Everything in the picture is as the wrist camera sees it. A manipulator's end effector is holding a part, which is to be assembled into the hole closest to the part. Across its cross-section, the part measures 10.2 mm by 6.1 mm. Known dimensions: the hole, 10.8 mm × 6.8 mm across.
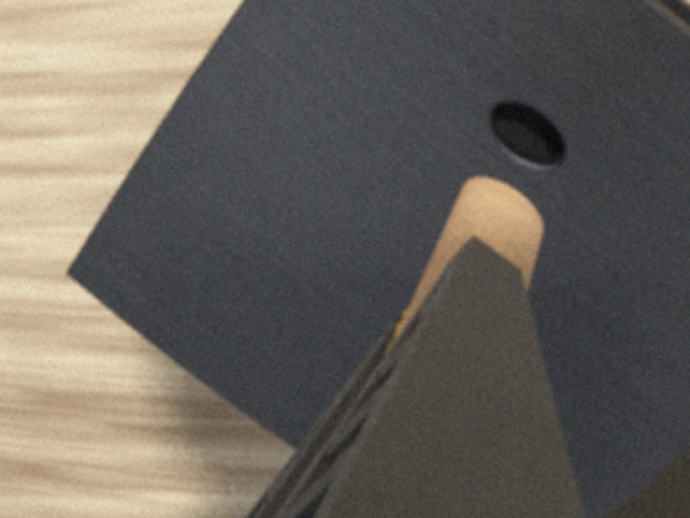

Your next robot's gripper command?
It's lined up and straight, so guide it straight in.

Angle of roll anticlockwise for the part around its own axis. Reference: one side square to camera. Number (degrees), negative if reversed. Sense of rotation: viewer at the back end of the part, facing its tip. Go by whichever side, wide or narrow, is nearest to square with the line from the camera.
-19.5
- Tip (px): [502, 211]
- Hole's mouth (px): [526, 135]
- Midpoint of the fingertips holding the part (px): [451, 301]
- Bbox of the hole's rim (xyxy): [489, 103, 564, 166]
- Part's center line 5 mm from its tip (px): [494, 232]
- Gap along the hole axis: 0.0205 m
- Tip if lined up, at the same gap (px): [500, 211]
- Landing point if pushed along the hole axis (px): [528, 135]
